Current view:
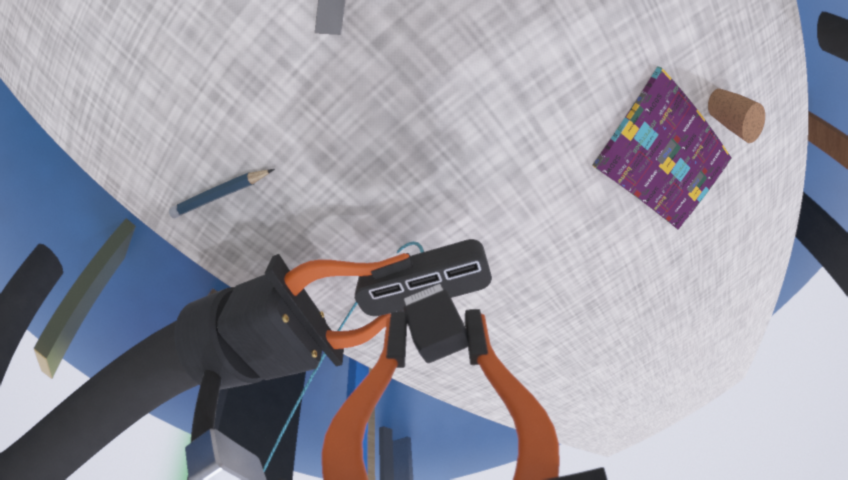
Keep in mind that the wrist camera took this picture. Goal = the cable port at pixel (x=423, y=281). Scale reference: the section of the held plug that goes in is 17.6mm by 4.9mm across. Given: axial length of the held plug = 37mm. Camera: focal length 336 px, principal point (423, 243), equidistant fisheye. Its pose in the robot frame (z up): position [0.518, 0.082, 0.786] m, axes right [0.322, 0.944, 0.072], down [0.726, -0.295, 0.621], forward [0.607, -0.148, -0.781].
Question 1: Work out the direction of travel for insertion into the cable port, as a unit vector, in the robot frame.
[0.11, 0.03, -0.99]
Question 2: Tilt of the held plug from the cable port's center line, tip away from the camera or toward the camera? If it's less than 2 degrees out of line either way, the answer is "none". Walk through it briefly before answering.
If it were straight, the held plug would be seen about 42° from end-on
It's seen about 36° from end-on
Its rear end leans 42 - 36 = 6° toward the camera, so its tip points away from the camera
Final answer: Away
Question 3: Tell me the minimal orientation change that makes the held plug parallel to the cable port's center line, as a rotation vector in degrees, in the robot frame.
[14, 3, 2]
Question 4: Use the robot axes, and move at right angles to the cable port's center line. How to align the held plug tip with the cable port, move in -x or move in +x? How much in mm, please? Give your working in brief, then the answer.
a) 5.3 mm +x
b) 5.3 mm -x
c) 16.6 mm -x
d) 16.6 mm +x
Move right ≈ 0.0 mm, along [0.32, 0.95, 0.07]
Move away from the camera ≈ 17.7 mm, along [0.94, -0.32, 0.10]
x: 0.0 × 0.32 + 17.7 × 0.94 = 16.6 mm
Final answer: d
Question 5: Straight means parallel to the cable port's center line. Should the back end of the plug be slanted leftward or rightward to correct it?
It should be slanted leftward.
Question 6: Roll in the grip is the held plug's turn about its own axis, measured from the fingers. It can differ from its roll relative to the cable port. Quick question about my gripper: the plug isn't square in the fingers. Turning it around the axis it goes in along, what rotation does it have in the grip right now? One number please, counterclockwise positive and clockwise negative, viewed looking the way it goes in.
16°
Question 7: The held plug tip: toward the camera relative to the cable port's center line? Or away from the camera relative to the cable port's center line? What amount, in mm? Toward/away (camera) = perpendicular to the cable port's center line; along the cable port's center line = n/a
Toward, 17.7 mm
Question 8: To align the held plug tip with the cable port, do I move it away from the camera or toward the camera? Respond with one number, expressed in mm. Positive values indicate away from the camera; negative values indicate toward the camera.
17.7
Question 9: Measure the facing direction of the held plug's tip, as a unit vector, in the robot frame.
[0.16, -0.21, -0.97]
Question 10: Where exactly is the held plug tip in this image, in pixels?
(423, 294)
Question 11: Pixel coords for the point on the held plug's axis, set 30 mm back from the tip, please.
(440, 337)
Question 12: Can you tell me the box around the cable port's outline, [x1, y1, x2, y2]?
[406, 273, 440, 288]
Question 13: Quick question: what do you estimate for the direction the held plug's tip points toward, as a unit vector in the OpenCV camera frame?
[-0.22, -0.42, 0.88]
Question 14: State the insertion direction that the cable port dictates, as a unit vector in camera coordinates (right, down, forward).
[0.00, -0.54, 0.84]
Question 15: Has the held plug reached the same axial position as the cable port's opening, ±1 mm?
No
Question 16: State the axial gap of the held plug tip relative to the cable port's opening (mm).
31.6 mm
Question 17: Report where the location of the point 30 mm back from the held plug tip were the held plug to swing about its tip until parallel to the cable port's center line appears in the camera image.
(423, 345)
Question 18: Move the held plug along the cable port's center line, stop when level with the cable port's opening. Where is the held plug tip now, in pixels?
(423, 255)
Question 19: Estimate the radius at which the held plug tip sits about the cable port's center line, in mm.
17.7 mm
